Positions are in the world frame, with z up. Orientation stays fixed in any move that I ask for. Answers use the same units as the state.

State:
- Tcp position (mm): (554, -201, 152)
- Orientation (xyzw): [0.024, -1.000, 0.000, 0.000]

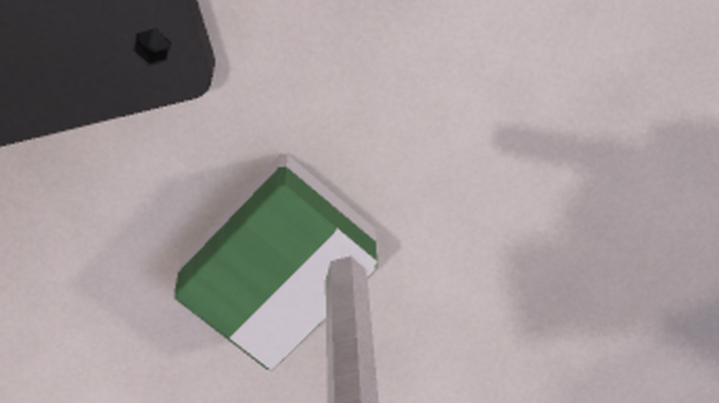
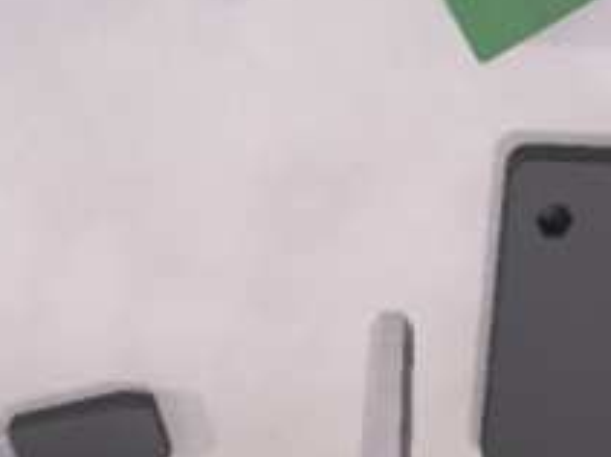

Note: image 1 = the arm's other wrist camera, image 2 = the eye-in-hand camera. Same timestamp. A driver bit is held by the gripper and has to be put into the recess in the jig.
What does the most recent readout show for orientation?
[0.024, -1.000, 0.000, 0.000]
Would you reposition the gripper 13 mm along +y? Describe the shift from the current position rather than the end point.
(0, 13, 0)
